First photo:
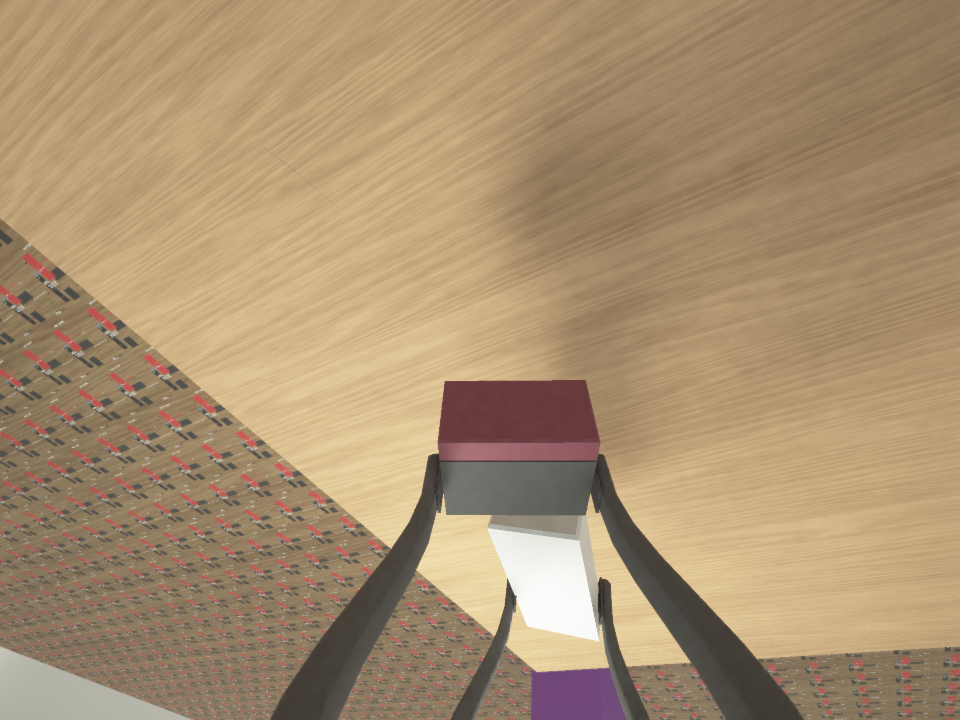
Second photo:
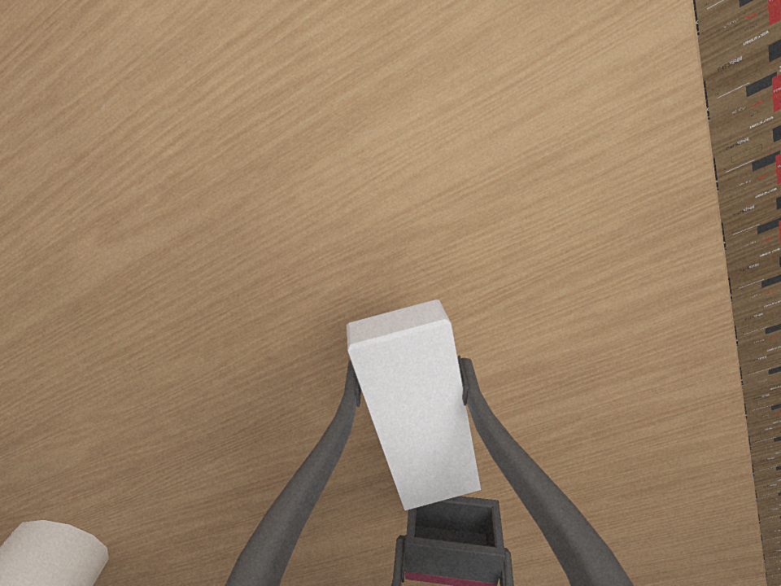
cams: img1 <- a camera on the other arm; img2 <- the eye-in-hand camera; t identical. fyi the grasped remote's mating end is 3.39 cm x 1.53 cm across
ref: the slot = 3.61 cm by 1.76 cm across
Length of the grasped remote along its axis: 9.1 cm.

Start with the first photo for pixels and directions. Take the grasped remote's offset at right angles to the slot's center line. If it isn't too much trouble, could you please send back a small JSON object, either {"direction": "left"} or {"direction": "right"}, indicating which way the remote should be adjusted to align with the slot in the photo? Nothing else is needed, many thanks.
{"direction": "left"}

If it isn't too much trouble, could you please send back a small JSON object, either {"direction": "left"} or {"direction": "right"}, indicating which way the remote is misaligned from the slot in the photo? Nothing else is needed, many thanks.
{"direction": "right"}

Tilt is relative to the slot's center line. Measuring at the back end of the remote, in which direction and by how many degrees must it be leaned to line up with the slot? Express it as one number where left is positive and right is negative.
+12°

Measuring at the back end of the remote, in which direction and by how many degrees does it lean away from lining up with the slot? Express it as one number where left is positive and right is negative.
-12°

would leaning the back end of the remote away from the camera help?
no

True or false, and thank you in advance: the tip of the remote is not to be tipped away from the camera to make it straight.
False

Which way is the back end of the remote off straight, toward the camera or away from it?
Away from the camera, by 2°.

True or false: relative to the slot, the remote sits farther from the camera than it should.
True

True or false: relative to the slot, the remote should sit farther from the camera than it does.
False

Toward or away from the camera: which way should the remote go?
Toward the camera
